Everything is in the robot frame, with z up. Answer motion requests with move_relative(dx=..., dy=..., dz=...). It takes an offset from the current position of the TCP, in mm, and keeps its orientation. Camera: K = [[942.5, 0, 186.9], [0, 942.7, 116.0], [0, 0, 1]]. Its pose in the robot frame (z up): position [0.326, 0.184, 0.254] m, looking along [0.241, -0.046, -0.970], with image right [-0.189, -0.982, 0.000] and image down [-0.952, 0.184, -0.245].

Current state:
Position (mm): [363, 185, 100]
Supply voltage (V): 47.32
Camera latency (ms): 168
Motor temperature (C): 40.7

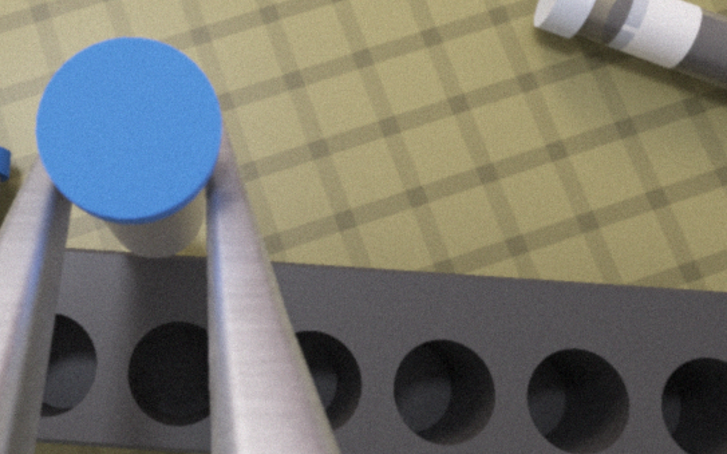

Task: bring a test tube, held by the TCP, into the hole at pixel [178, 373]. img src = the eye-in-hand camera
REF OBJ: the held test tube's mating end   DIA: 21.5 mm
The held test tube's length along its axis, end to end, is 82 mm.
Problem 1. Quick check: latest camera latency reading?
168 ms

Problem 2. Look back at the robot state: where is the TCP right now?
[363, 185, 100]

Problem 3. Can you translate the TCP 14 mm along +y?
move_relative(dx=0, dy=14, dz=0)
